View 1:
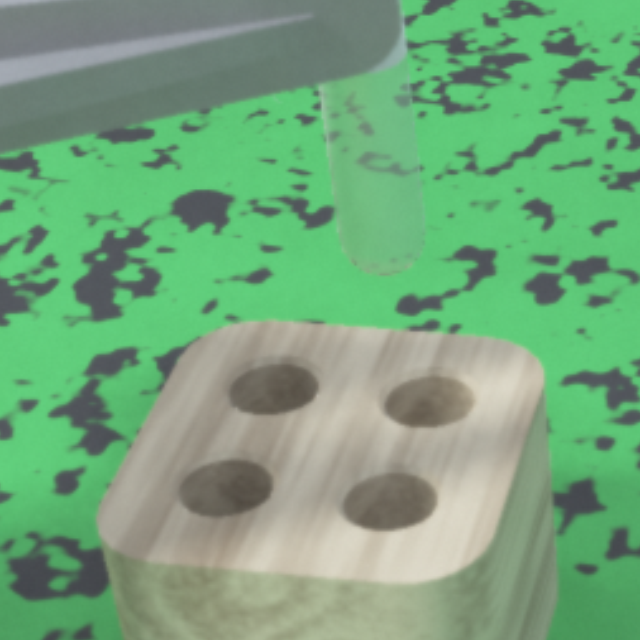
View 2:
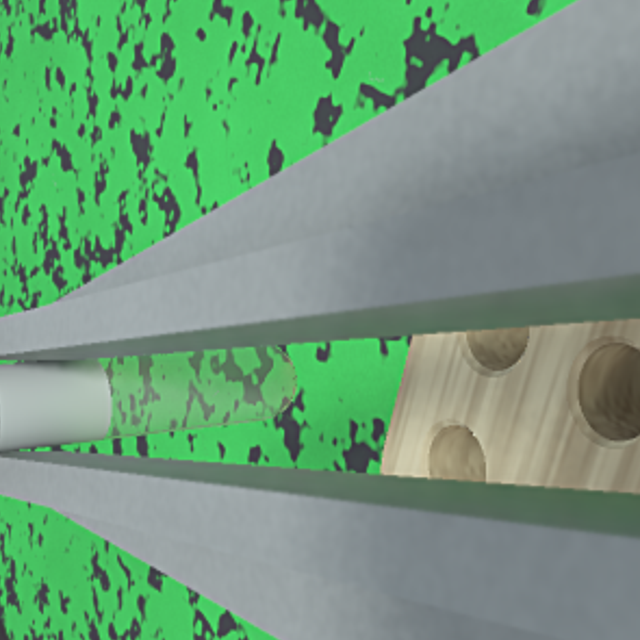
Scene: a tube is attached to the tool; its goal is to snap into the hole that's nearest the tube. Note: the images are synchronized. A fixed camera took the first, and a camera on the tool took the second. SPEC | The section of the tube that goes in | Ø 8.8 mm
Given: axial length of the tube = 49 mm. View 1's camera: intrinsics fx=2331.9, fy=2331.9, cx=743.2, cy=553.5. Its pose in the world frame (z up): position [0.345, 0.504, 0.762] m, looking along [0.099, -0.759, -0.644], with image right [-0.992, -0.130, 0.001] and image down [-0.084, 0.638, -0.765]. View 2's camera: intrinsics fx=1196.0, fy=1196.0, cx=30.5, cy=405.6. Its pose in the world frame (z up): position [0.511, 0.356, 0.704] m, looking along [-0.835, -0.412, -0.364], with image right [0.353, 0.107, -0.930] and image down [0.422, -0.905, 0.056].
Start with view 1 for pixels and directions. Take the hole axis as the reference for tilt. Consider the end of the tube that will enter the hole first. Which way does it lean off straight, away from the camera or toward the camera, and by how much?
Toward the camera, 2.5°
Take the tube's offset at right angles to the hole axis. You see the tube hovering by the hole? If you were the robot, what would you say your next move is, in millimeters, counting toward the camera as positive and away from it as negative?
+4.9 mm
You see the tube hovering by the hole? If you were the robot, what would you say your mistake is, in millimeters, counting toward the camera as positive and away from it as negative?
-4.9 mm
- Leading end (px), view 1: [386, 269]
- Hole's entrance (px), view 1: [390, 496]
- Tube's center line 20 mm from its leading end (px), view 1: [365, 92]
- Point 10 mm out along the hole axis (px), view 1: [380, 423]
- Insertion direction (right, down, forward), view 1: [0.00, 0.77, 0.64]
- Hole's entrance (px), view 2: [491, 327]
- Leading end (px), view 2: [289, 377]
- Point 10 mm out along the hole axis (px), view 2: [422, 330]
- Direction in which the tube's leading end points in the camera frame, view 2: [0.93, -0.10, 0.36]
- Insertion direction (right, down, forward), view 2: [0.93, -0.06, 0.36]
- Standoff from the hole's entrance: 25.9 mm
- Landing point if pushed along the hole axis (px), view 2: [474, 367]
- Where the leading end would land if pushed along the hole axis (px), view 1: [409, 466]
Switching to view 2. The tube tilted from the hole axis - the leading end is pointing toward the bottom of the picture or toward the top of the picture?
Up
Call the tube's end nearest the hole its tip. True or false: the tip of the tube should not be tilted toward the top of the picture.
True
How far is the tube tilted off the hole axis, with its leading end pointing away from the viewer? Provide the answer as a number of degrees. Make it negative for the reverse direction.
0.0
